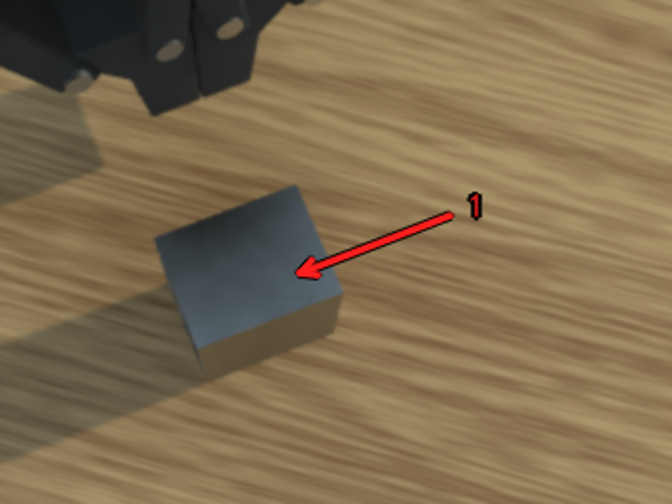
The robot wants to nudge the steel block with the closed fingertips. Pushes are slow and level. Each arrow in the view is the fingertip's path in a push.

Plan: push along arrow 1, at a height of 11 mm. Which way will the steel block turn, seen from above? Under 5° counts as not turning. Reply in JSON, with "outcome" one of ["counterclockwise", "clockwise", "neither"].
{"outcome": "neither"}
